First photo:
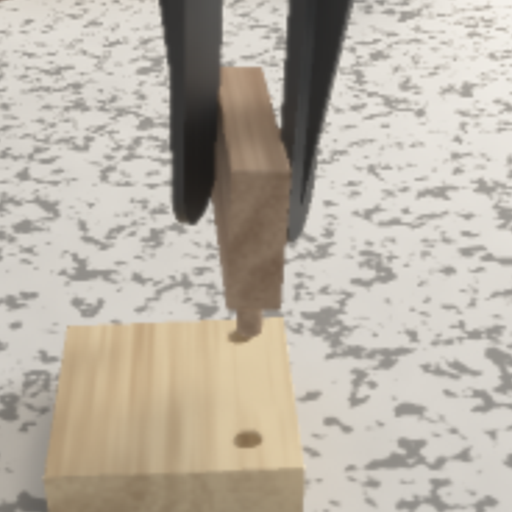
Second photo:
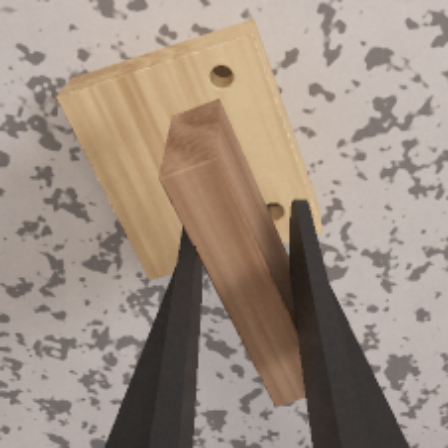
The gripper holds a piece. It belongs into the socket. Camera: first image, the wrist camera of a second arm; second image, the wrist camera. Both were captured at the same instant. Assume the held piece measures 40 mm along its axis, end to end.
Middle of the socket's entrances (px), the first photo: [242, 384]
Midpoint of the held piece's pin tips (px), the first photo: [240, 281]
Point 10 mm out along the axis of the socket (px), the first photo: [242, 349]
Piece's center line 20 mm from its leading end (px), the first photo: [244, 200]
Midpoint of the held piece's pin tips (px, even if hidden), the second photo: [244, 197]
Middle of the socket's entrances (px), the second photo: [248, 148]
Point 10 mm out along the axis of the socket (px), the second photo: [247, 164]
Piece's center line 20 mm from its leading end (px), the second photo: [246, 240]
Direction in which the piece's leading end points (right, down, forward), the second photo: [-0.06, -0.41, 0.91]
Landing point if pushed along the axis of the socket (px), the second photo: [248, 147]
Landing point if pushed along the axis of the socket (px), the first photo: [242, 383]
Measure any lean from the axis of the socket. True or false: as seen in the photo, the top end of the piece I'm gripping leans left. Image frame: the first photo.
False
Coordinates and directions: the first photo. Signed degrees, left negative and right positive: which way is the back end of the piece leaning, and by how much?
+3.4°
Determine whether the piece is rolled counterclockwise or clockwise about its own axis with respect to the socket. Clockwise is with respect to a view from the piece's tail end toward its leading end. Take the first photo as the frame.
Counterclockwise
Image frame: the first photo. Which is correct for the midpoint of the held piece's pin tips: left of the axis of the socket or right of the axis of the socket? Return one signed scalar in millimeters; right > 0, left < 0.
-0.1
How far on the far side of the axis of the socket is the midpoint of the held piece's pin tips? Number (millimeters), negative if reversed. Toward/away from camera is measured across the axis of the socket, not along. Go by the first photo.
0.3
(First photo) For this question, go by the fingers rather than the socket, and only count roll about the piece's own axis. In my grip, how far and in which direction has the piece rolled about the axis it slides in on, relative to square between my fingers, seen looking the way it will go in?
21.6° counterclockwise
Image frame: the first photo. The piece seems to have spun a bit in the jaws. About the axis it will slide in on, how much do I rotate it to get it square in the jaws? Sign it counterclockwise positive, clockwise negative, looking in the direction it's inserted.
-21.6°
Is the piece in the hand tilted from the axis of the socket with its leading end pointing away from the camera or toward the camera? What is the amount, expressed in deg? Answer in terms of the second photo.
1.3° away
